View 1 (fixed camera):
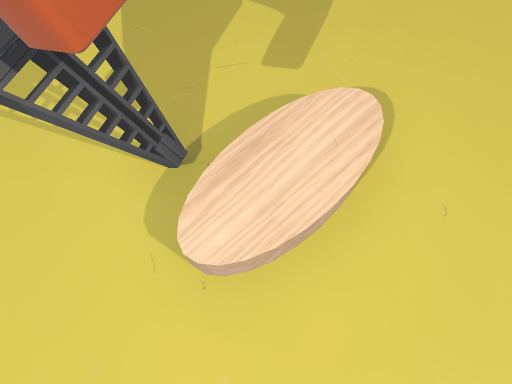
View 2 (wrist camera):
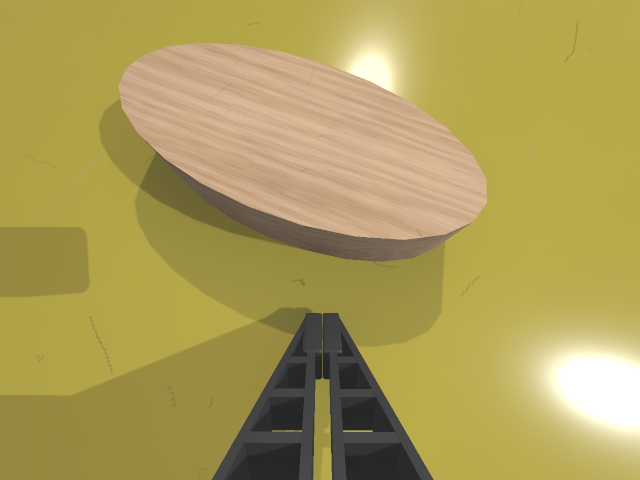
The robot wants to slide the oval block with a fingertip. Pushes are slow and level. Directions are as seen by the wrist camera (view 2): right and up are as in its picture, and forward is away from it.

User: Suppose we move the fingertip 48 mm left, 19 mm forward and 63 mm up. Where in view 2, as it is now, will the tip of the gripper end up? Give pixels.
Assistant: [218, 178]

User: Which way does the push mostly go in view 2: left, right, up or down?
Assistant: up

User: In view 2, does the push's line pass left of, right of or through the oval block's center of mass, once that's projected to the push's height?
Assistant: Left of it

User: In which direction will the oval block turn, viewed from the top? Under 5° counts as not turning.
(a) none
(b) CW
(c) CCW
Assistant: b
